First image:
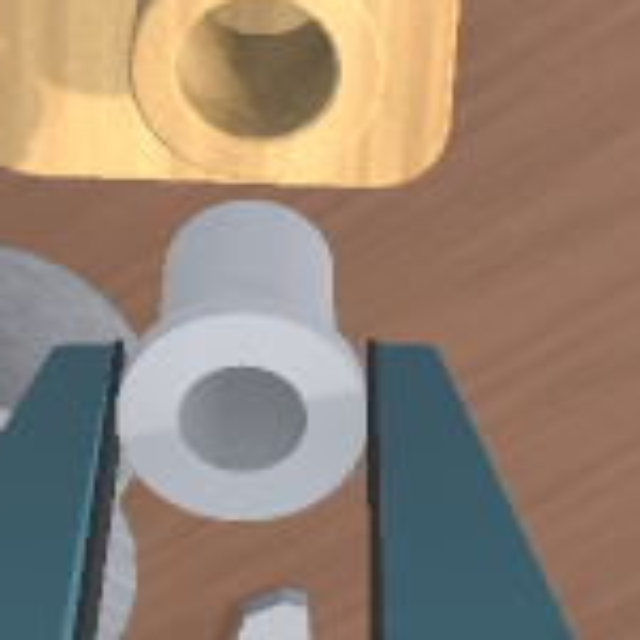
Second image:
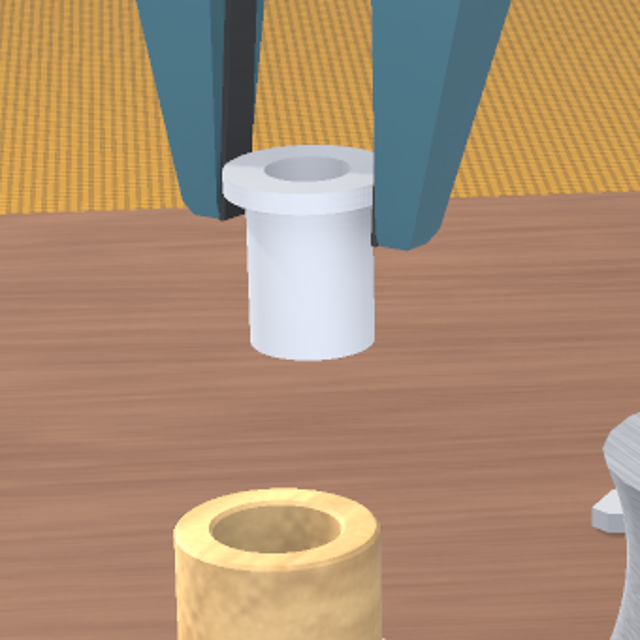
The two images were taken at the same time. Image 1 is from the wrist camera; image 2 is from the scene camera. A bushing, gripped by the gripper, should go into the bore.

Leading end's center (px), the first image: (249, 272)
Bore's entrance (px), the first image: (255, 71)
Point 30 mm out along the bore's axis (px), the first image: (241, 290)
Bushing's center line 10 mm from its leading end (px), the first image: (245, 355)
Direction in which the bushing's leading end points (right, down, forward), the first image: [-0.01, -0.40, 0.92]
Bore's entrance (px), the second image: (277, 526)
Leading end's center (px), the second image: (312, 339)
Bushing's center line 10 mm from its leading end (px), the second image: (309, 239)
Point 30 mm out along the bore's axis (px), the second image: (268, 226)
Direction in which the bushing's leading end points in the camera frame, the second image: [0.02, 0.94, 0.35]
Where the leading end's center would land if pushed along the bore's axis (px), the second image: (316, 500)
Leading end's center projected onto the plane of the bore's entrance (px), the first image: (256, 155)
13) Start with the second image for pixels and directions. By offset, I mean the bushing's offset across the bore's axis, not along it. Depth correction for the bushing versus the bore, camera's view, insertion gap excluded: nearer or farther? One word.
nearer
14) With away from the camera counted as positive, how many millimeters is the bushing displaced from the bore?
6 mm
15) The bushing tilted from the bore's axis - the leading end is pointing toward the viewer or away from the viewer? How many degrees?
0 deg
